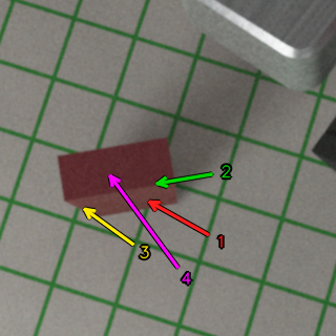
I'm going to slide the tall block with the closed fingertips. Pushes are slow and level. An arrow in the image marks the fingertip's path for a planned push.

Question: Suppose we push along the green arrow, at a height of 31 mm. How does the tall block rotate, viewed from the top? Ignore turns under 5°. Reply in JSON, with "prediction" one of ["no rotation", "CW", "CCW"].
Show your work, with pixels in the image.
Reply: The push goes from [211, 174] to [157, 183].
In the image, it goes mostly left.
The center of mass is at [126, 183]. Projected to the push's height, it's at [130, 188].
The push's line passes through the center of mass.
Pushing left, through the center of mass, slides it with almost no turn.
Answer: {"prediction": "no rotation"}
